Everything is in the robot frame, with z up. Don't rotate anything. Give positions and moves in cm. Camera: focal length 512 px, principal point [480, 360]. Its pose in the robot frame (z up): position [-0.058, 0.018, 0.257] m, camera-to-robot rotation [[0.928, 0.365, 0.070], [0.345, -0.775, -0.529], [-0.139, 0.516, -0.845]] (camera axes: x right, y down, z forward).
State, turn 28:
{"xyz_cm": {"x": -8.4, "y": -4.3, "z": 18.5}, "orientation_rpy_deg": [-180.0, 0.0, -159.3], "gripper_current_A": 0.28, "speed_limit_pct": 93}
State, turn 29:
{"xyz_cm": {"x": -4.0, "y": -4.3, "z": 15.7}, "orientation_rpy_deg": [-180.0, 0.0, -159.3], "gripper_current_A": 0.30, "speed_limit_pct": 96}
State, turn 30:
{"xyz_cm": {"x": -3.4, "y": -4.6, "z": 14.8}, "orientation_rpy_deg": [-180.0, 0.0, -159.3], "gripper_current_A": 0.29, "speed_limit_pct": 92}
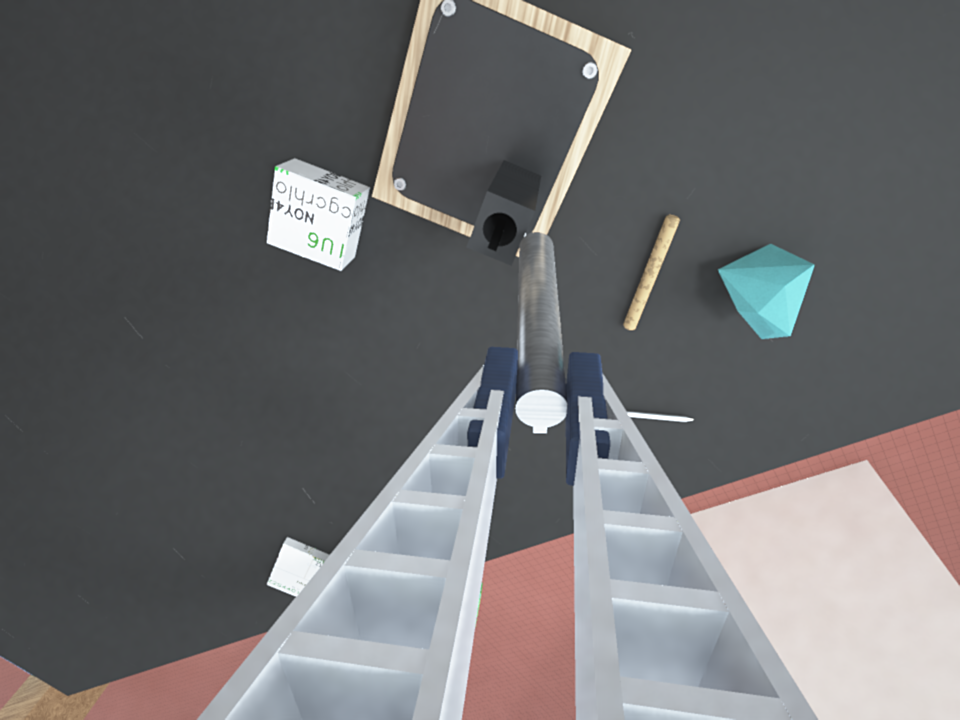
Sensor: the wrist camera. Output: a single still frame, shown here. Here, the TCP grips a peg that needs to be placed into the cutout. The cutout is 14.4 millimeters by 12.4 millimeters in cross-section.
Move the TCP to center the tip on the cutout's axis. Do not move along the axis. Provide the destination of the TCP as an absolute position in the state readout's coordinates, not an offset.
{"x": -4.8, "y": -4.6, "z": 14.8}
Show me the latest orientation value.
[-180.0, 0.0, -159.3]
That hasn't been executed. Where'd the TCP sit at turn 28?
{"x": -8.4, "y": -4.3, "z": 18.5}
